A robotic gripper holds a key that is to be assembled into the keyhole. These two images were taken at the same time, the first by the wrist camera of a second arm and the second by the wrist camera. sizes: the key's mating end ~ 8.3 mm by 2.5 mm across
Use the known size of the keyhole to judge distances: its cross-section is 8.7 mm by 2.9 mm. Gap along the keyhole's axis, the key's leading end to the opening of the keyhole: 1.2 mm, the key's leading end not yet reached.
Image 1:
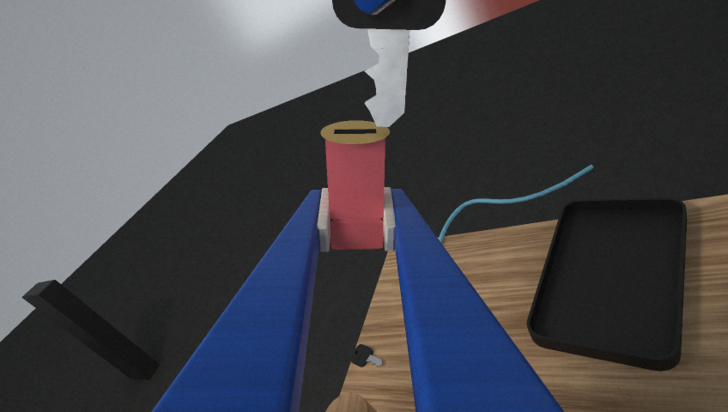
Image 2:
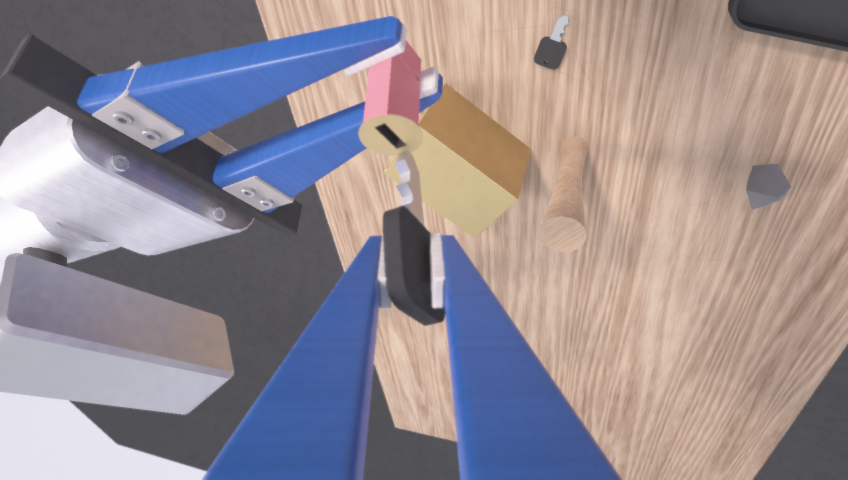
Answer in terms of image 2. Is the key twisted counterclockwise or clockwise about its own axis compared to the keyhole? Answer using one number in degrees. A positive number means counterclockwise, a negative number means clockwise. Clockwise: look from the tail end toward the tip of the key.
-8
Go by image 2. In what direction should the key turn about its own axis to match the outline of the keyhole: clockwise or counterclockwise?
counterclockwise
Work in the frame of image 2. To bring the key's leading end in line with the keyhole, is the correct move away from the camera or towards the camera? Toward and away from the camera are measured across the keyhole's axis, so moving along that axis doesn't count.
towards
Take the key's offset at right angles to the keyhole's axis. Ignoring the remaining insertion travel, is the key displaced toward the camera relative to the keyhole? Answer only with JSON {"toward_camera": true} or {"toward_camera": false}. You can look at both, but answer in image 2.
{"toward_camera": false}
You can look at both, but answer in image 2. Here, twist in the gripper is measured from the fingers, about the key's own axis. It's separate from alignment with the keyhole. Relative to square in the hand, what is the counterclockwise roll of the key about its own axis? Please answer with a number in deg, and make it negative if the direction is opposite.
24
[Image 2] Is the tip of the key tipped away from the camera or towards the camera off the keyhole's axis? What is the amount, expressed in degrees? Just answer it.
2 degrees away
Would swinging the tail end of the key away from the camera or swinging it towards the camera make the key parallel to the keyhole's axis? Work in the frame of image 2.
away
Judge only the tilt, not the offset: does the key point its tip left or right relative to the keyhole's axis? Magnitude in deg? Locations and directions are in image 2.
6 degrees left
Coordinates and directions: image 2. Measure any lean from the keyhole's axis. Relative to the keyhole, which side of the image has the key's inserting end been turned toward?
Left
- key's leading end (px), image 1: (383, 125)
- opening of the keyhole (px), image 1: (355, 131)
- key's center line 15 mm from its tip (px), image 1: (386, 47)
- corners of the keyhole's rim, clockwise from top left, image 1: (334, 129), (375, 129), (376, 133), (333, 134)
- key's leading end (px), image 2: (405, 154)
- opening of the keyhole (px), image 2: (391, 136)
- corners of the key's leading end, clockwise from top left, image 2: (398, 153), (408, 149), (413, 155), (403, 159)
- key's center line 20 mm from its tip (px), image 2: (412, 230)
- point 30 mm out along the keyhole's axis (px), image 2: (381, 260)
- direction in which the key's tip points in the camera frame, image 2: [-0.09, -0.88, 0.47]
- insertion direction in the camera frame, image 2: [0.03, -0.89, 0.45]
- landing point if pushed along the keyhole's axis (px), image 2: (406, 150)
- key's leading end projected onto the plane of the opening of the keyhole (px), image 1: (383, 131)
